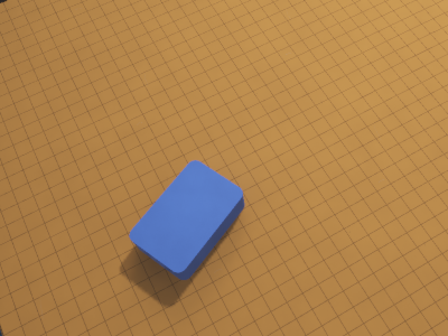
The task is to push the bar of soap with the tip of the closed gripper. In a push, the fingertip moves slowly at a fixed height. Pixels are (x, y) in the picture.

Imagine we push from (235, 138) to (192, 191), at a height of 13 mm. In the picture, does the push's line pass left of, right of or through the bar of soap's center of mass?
Left of it

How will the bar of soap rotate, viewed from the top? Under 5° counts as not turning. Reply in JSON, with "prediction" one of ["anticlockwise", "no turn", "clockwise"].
{"prediction": "anticlockwise"}
